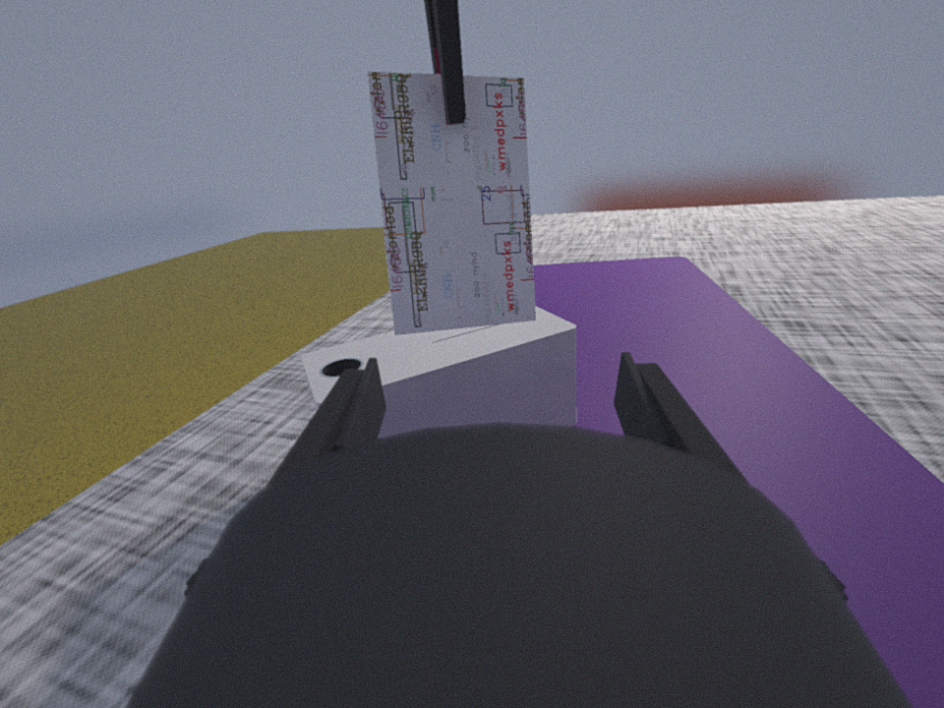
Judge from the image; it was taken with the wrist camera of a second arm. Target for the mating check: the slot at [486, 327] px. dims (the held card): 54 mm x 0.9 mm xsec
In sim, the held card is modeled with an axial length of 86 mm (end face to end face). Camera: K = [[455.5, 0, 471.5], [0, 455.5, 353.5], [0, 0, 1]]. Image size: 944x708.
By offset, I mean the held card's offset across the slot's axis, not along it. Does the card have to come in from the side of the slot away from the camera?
No
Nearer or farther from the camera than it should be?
nearer
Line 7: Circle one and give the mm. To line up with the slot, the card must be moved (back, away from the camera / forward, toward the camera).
Back, away from the camera, 42.0 mm
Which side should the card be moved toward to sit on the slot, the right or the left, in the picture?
right
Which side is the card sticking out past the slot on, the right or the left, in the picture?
left
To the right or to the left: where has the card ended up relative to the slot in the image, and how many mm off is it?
To the left, 7.4 mm
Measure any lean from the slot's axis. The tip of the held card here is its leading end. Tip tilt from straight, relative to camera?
15° toward the camera.
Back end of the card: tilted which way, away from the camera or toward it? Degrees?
Away from the camera, 15°
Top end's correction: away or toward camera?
toward
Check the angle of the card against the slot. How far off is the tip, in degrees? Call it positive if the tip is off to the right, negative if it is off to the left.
-2°
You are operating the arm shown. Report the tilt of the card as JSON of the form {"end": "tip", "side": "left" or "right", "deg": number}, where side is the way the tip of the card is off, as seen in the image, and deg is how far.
{"end": "tip", "side": "left", "deg": 2}
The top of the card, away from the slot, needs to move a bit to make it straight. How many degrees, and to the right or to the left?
2° to the left
